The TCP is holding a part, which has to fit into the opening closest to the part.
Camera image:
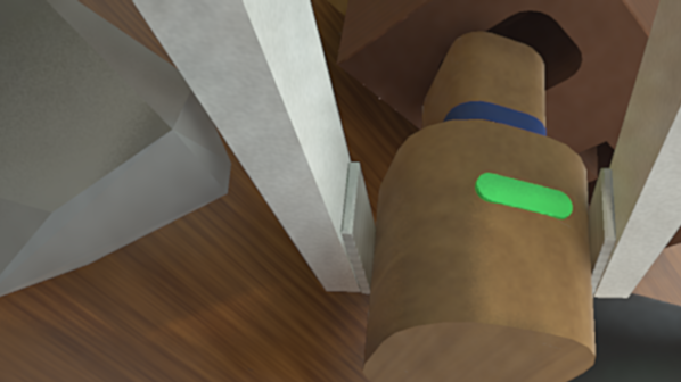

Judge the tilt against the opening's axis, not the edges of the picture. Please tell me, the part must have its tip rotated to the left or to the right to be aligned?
To the right.

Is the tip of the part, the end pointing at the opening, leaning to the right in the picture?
No

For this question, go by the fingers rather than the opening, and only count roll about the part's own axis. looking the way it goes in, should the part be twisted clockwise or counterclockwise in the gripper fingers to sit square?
counterclockwise

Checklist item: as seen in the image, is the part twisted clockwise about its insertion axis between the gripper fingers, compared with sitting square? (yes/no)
Yes

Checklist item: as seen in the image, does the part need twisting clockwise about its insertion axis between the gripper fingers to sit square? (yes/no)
No

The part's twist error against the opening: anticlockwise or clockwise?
The twist error is anticlockwise.

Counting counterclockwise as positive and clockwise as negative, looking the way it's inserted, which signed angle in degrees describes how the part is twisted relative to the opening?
28°

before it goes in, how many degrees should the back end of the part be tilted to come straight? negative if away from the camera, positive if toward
+2°

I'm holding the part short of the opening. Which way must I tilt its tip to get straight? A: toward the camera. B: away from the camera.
B

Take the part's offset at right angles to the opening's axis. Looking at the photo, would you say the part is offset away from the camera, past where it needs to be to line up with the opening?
Yes

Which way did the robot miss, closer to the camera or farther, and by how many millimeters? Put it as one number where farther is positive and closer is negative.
+4.4 mm

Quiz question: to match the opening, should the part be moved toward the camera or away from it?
Toward it

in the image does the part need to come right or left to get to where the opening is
right

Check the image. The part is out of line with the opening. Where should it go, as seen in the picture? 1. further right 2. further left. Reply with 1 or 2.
1
